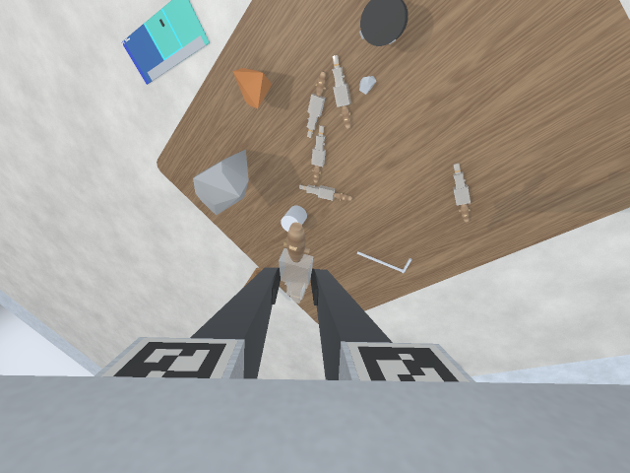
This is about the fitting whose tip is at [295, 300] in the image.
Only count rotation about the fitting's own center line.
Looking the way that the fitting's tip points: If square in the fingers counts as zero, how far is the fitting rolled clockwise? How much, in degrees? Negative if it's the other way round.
17

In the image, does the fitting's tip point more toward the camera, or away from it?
away
